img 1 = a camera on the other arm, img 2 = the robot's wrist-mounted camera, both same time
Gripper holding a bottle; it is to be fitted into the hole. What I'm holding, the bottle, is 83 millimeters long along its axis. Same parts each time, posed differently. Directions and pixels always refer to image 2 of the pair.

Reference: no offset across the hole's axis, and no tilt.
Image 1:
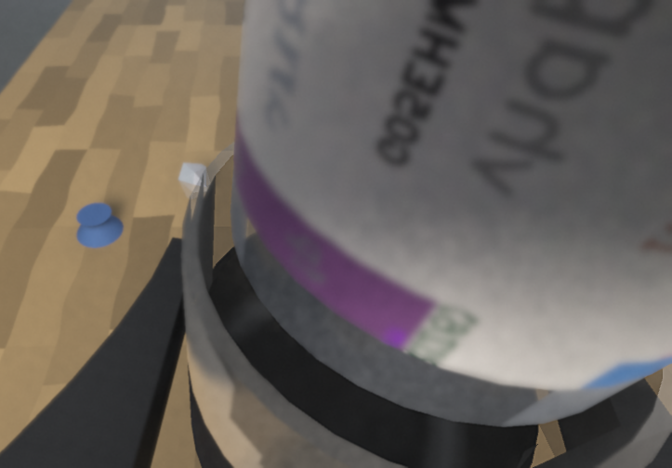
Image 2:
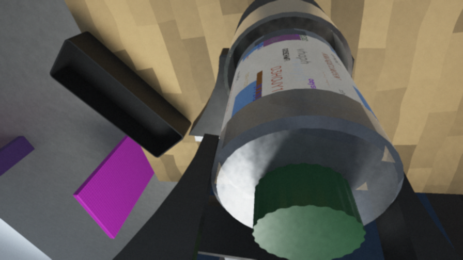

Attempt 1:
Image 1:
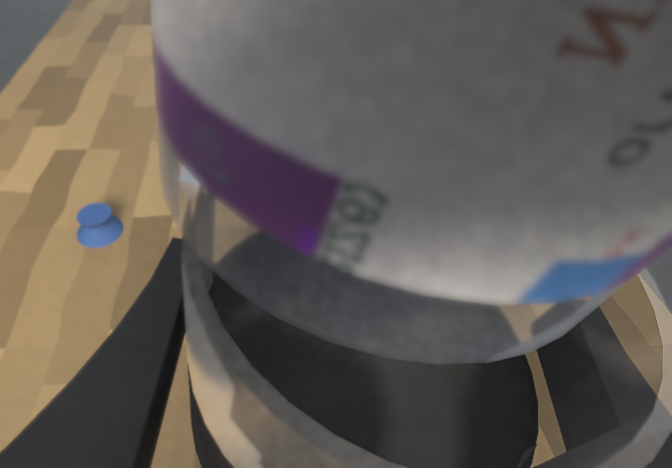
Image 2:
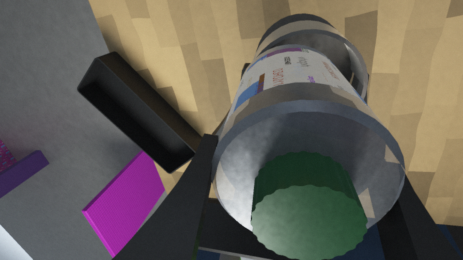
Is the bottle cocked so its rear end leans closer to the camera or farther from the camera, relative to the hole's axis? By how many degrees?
2° closer
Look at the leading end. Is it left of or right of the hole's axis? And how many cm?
0.84 cm left
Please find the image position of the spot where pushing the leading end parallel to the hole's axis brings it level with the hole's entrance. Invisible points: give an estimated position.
[287, 88]
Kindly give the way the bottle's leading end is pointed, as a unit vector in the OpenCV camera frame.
[0.15, -0.49, 0.86]

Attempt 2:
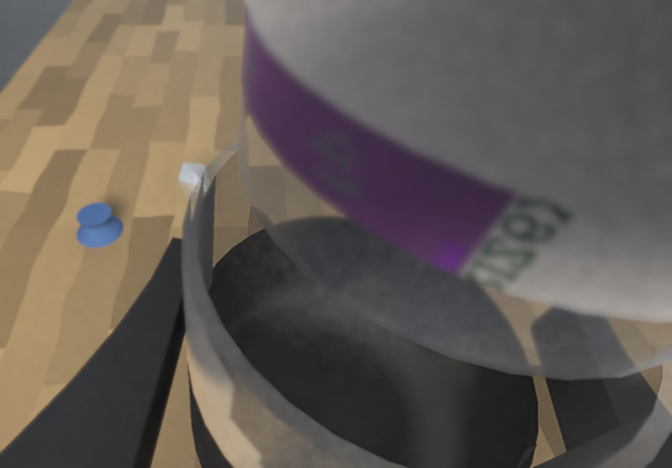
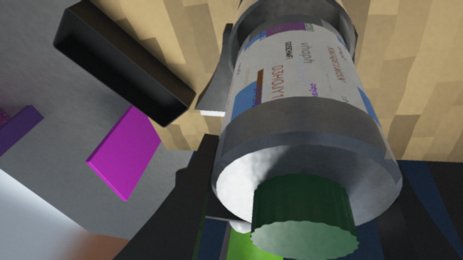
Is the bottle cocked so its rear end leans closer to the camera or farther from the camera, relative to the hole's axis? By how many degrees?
0°
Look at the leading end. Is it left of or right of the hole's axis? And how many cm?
0.02 cm right
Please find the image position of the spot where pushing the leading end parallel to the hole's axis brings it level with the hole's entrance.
[288, 56]
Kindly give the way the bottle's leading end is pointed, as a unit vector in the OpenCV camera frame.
[0.13, -0.71, 0.70]

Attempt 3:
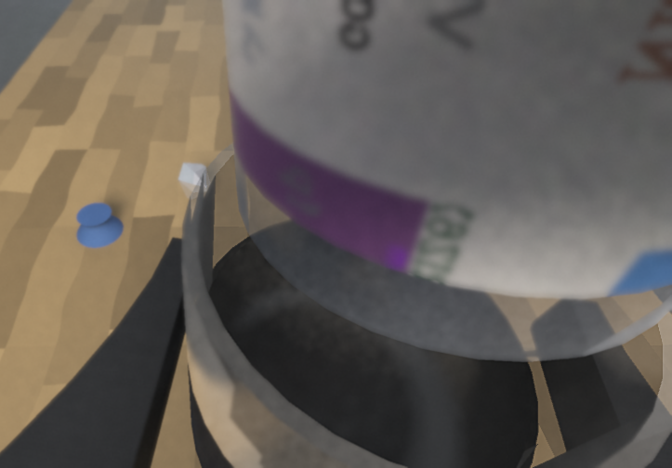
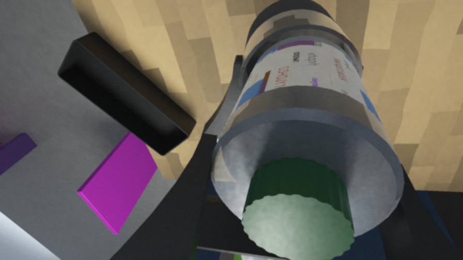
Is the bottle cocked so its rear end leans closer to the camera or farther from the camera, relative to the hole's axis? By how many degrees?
6° closer
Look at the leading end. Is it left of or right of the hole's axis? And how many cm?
0.12 cm right
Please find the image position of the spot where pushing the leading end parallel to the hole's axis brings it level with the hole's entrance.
[299, 81]
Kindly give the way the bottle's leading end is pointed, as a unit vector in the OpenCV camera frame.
[0.25, -0.55, 0.80]
